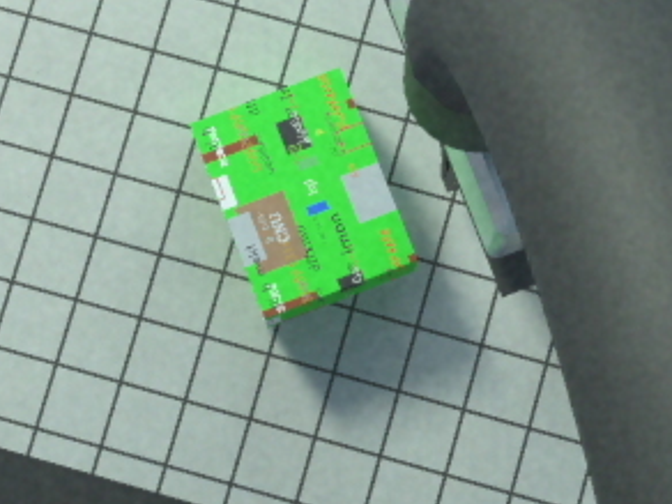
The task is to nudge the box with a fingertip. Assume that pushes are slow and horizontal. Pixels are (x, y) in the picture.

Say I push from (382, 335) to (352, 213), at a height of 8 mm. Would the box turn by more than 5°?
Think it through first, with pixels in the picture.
In the picture, it goes mostly up.
The center of mass is at (303, 198).
The push's line passes right of the center of mass.
Pushing up, right of the center of mass, turns it counterclockwise.
Answer: Yes
